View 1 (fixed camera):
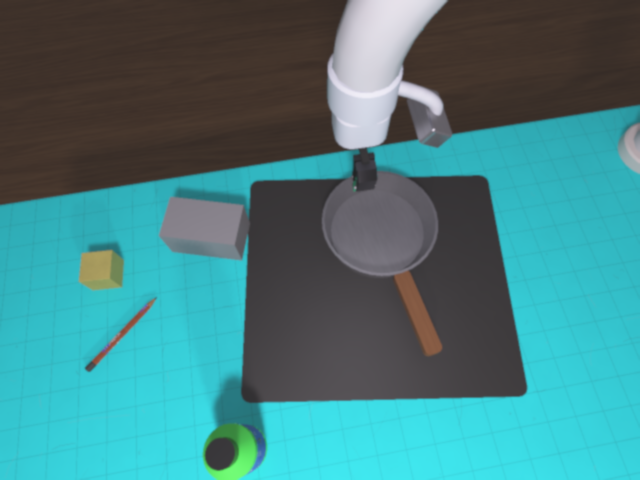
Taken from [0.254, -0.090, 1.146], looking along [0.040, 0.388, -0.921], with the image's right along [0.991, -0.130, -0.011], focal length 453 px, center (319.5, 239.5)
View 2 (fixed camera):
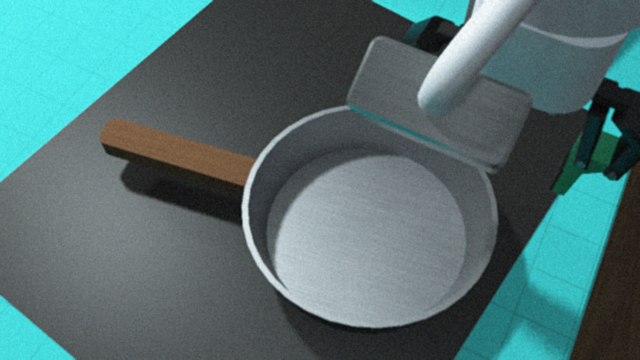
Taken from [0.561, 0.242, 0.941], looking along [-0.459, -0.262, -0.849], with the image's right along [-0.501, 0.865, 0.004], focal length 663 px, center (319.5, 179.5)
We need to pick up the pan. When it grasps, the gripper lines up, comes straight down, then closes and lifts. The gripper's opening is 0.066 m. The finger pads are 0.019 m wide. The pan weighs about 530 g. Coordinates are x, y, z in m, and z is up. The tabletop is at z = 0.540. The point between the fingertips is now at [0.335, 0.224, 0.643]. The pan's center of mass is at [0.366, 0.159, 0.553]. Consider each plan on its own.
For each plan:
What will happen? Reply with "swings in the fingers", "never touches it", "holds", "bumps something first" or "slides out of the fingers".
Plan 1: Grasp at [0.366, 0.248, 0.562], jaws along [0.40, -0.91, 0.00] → swings in the fingers
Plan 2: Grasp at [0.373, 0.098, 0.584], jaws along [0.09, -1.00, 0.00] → never touches it
